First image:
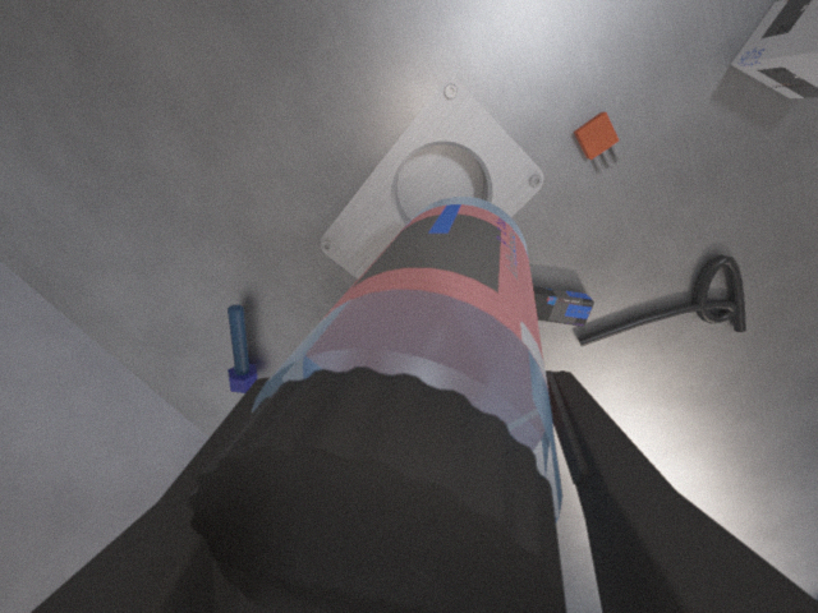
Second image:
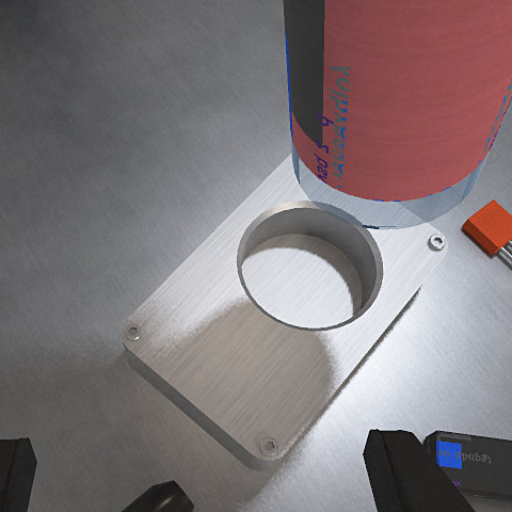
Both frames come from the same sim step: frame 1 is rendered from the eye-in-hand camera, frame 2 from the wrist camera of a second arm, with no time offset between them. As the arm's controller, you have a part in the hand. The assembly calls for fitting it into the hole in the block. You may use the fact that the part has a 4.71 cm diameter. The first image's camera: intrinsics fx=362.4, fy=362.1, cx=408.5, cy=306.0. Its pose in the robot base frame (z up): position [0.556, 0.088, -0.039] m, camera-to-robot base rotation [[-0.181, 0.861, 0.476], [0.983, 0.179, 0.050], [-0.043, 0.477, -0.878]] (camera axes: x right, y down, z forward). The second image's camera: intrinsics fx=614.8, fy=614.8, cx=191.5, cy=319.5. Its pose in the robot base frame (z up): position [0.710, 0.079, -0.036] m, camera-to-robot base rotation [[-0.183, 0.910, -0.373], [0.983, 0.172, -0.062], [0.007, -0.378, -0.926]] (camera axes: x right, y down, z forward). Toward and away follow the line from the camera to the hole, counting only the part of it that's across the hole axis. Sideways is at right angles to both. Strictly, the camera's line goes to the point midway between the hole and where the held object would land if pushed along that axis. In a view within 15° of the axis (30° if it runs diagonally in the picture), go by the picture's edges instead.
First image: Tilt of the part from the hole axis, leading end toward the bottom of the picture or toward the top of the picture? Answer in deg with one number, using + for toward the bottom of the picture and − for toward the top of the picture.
0

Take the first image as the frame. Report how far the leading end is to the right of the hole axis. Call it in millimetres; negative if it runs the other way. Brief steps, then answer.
Leading end at (460, 260), hole at (441, 196)
Gap along the axis ≈ 75.2 mm
Pushed straight in, it lands at (449, 210)
Its miss has a component of 8.9 px to the right
Scale that way ≈ 1.83 px/mm
Offset = 8.9 / 1.83 = 4.9 mm
Answer: 4.9

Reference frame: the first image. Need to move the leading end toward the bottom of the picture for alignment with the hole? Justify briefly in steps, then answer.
Leading end at (460, 260), hole at (441, 196)
Gap along the axis ≈ 75.2 mm
Pushed straight in, it lands at (449, 210)
Its miss has a component of 14.1 px toward the bottom of the picture
Scale that way ≈ 1.85 px/mm
Offset = 14.1 / 1.85 = 7.6 mm
Answer: no

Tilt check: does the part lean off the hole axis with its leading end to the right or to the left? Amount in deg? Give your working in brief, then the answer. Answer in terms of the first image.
Leading end at (460, 260)
50 mm back along its center line: (439, 329)
If it were straight, that would be at (477, 333)
The difference has a component of 37.7 px to the left
At about 3.99 px/mm, that's 37.7 / 3.99 = 9.4 mm
Its tail end leans asin(9.4 / 50) = 11° that way, so its leading end points to the right
Answer: right, 11°
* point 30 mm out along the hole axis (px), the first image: (443, 209)
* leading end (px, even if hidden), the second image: (384, 154)
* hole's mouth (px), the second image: (309, 262)
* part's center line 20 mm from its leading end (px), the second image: (393, 100)
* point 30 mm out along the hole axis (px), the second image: (326, 220)
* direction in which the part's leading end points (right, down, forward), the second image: [0.18, 0.38, 0.91]
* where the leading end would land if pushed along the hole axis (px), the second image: (324, 281)
